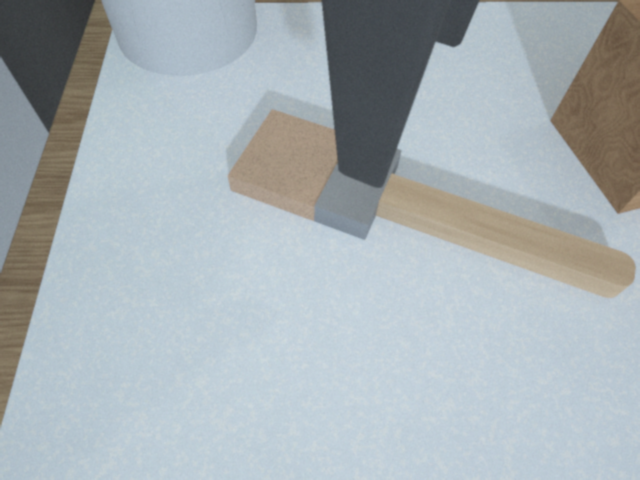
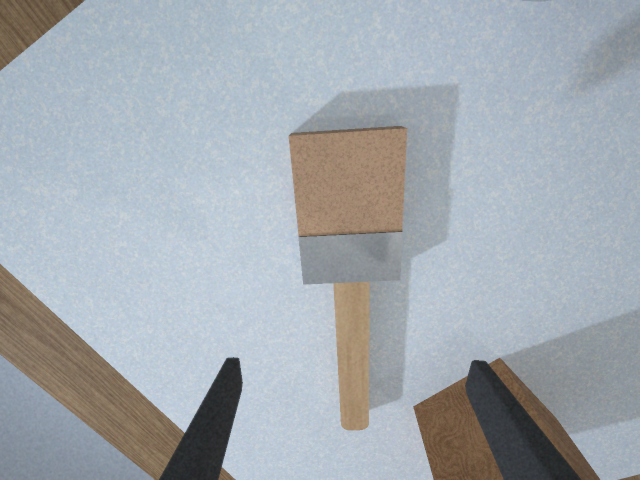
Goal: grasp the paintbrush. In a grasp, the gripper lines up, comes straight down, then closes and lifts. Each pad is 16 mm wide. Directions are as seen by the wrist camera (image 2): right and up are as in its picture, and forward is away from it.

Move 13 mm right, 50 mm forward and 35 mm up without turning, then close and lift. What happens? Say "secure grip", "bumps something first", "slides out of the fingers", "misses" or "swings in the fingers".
secure grip

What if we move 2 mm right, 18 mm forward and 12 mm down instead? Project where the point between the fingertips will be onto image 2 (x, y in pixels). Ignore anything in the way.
[354, 385]

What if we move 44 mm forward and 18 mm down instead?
[344, 371]
